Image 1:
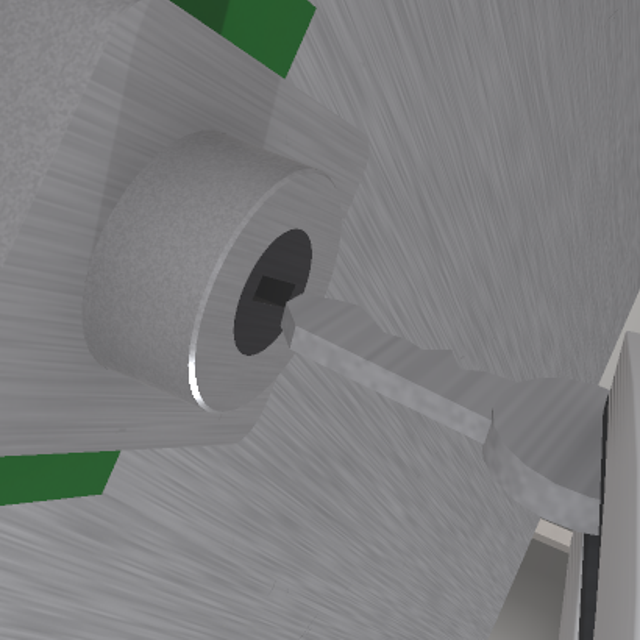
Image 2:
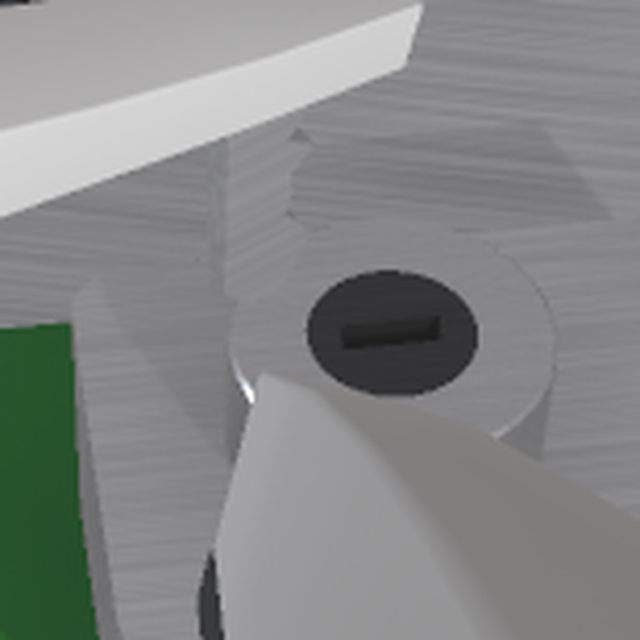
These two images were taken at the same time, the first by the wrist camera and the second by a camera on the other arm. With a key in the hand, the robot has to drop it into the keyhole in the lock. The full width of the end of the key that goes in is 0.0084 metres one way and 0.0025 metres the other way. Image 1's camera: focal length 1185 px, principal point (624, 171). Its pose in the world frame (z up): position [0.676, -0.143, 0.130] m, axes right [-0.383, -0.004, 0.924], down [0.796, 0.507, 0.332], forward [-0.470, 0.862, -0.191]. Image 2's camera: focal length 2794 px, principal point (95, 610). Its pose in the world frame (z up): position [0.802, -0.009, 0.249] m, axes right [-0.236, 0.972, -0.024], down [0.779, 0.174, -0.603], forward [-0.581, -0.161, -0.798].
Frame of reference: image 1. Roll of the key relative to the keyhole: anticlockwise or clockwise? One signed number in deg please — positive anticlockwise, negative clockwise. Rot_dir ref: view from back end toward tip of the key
26
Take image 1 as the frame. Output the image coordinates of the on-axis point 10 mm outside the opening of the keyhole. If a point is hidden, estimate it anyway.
(356, 325)
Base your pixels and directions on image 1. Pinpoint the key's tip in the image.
(290, 309)
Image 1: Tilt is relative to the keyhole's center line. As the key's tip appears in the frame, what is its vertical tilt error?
Tip tilted up
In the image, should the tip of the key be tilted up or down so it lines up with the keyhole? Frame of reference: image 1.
down
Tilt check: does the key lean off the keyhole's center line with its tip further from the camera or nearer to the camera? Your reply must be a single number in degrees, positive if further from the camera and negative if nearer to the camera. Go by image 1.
0
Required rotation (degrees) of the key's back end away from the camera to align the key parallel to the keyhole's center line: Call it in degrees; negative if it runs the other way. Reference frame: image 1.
0
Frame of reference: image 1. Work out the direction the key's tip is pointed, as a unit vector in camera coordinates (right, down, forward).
[-0.90, -0.38, 0.20]
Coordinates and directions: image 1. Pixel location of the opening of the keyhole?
(274, 292)
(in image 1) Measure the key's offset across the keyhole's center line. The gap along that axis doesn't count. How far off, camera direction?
11.6 mm too close to the camera.
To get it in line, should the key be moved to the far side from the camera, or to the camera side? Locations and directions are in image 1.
To the far side from the camera, 11.6 mm.
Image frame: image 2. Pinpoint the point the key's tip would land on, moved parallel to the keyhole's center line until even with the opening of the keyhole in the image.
(255, 349)
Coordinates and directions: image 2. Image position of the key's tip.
(257, 286)
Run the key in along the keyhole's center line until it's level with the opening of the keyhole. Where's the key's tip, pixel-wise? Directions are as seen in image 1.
(223, 282)
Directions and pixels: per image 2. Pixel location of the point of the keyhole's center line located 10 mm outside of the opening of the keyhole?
(399, 249)
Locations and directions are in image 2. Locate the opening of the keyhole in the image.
(392, 333)
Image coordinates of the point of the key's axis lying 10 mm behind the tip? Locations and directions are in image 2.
(261, 203)
